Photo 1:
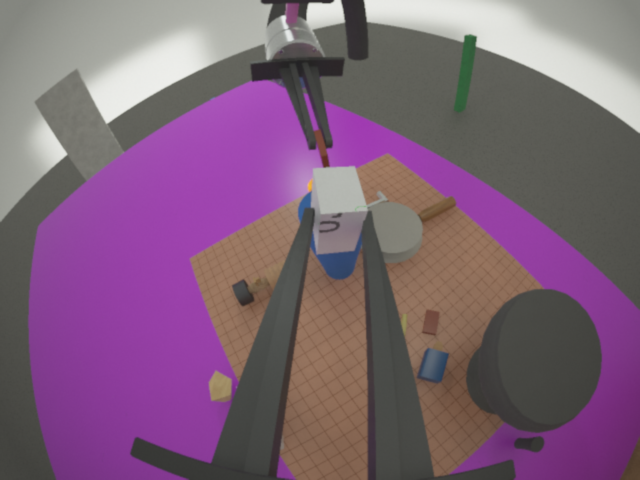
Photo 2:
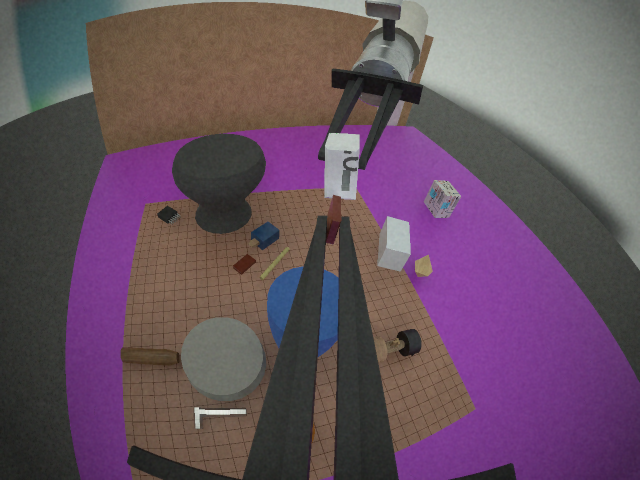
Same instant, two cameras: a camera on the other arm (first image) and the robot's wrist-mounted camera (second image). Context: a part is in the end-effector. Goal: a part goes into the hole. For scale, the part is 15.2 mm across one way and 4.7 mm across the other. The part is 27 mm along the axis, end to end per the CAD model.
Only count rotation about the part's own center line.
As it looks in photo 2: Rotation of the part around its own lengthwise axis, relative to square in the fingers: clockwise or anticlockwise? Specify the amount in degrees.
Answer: Clockwise, 12 degrees

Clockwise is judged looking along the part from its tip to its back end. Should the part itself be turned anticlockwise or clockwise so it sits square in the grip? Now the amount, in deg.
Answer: Clockwise, 12 degrees
